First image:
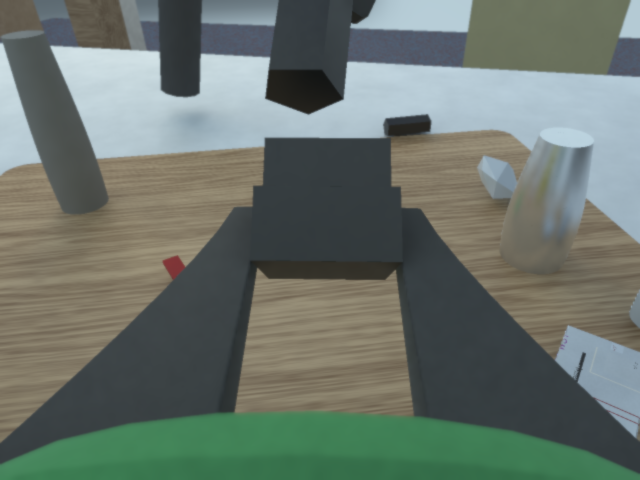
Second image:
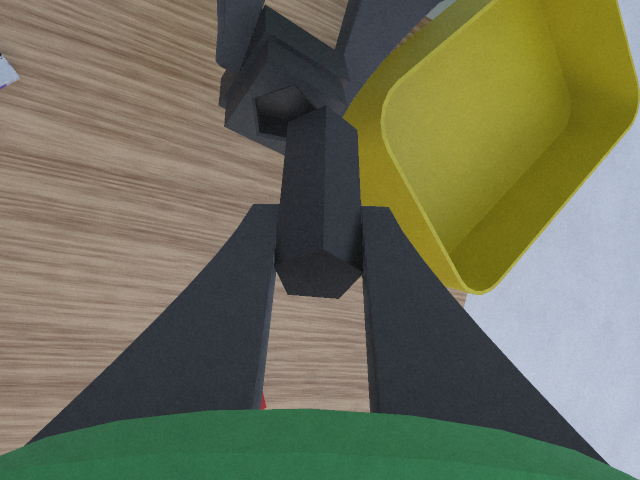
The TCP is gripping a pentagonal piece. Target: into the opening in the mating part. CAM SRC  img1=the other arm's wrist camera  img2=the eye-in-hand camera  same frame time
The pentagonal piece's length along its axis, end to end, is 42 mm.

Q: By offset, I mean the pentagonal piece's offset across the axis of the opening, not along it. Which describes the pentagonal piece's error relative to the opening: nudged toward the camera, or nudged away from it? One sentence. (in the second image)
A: It's nudged toward the camera.

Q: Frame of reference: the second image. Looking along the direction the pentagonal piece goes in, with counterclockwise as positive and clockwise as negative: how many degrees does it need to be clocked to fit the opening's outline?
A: -11°

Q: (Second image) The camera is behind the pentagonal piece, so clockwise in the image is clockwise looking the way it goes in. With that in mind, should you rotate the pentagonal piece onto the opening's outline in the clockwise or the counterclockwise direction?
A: Rotate it in the clockwise direction.

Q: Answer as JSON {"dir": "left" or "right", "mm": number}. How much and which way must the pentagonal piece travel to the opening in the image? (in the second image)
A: {"dir": "left", "mm": 8.8}

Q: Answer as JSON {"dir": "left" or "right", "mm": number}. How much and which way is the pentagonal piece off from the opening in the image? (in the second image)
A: {"dir": "right", "mm": 8.8}

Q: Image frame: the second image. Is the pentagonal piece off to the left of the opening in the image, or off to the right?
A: It's off to the right.

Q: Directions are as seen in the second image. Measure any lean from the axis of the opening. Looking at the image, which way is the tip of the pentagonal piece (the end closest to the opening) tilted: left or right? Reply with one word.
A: right

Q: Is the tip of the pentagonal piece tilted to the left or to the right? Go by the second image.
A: The tip is tilted to the right.
